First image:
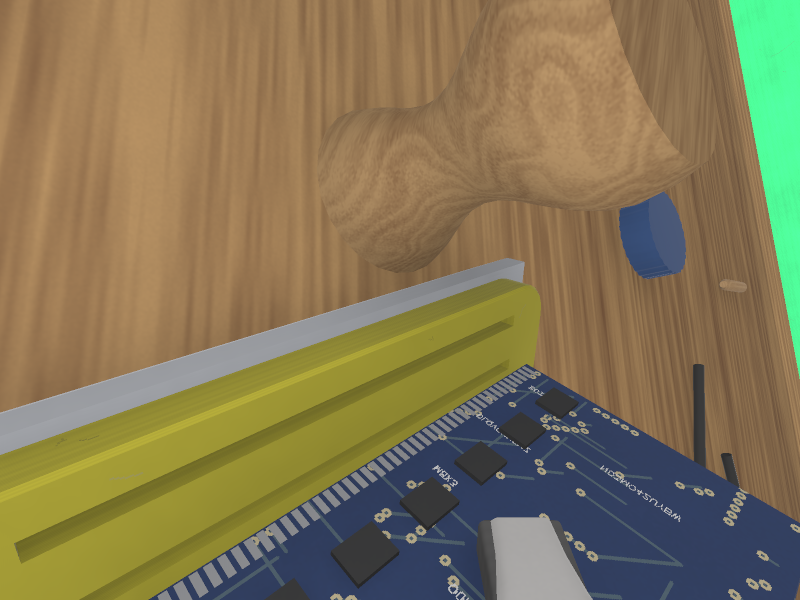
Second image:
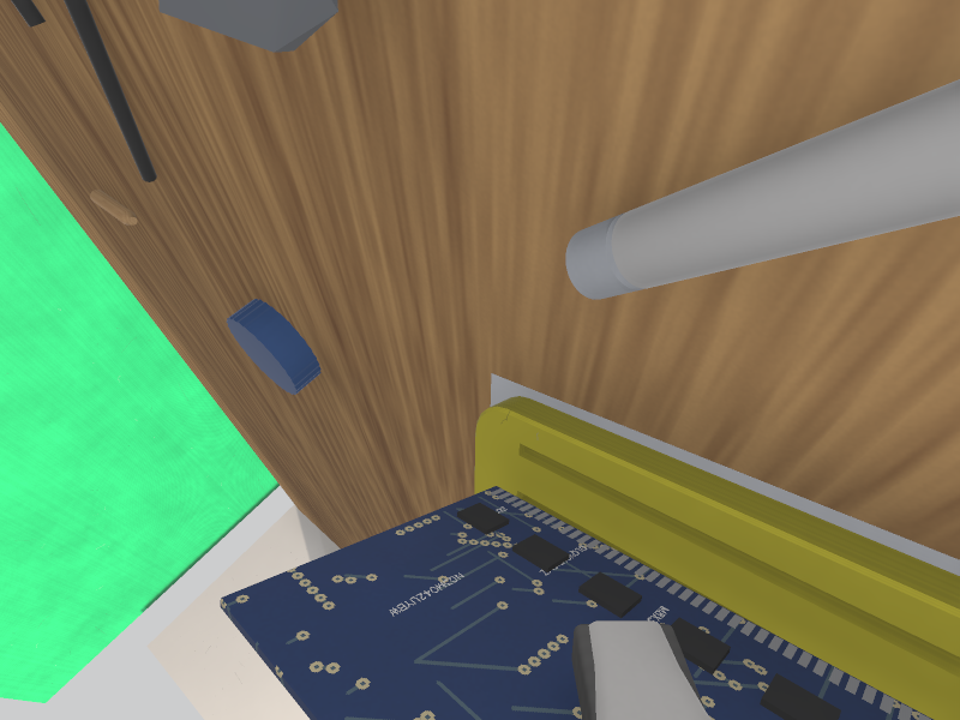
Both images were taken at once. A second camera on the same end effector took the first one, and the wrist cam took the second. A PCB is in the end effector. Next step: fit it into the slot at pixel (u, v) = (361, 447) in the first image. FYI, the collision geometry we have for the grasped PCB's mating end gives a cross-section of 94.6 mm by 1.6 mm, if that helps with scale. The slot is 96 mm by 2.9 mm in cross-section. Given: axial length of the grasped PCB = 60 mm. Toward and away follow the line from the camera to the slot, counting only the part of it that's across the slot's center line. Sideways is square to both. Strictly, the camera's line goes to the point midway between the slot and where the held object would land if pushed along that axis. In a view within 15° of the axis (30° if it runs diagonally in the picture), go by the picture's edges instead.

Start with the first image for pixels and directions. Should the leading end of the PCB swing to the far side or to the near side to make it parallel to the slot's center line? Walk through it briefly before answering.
If it were straight, the PCB would be seen about 55° from end-on
It's seen about 63° from end-on
Its tail end leans 63 - 55 = 8° to the far side, so its leading end points to the near side
Answer: Far side
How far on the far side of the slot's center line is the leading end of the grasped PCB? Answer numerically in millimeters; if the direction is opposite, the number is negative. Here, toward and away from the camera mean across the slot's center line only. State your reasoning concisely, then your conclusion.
The first image: leading end at (387, 452), slot at (361, 447)
The second image: leading end at (709, 603), slot at (739, 622)
Let g be the gap along the axis, d the offset away from the first image's camera, and s the offset downward in the first image
s ≈ -2.0 mm
In the first image it looks 4.5 mm out along the axis: 0.79 g + 0.61 d + 0.01 s = 4.5
In the second image it looks 0.6 mm out along the axis: 0.69 g - 0.44 d - 0.58 s = 0.6
Solving: g = 2.1 mm, d = 4.6 mm
Answer: 4.6
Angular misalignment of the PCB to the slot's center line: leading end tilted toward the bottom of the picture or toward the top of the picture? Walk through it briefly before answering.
Leading end at (387, 452)
10 mm back along its center line: (425, 487)
If it were straight, that would be at (426, 479)
The difference has a component of 6.4 px toward the bottom of the picture
At about 5.96 px/mm, that's 6.4 / 5.96 = 1.1 mm
Its tail end leans asin(1.1 / 10) = 6° that way, so its leading end points toward the top of the picture
Answer: Up
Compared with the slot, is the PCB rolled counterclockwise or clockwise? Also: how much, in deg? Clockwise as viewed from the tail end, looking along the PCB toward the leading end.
Counterclockwise, 1 degree
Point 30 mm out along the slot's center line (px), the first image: (499, 548)
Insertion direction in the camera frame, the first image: [-0.70, -0.27, 0.67]
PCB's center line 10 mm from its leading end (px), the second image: (684, 631)
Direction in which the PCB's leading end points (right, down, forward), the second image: [0.68, -0.11, 0.72]
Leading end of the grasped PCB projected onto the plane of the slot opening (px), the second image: (715, 596)
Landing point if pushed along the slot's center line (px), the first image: (380, 447)
